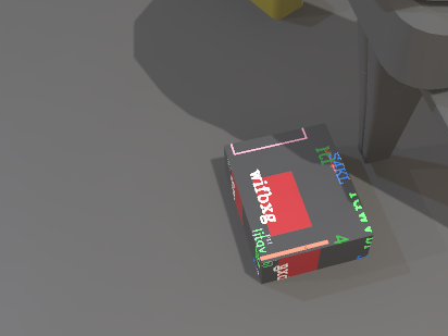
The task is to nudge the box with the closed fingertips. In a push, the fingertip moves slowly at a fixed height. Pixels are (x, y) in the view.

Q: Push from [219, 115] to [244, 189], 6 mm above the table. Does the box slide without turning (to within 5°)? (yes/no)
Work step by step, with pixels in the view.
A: In the view, it goes mostly down.
The center of mass is at [294, 200]. Projected to the push's height, it's at [294, 205].
The push's line passes left of the center of mass.
Pushing down, left of the center of mass, turns it counterclockwise.
Answer: no
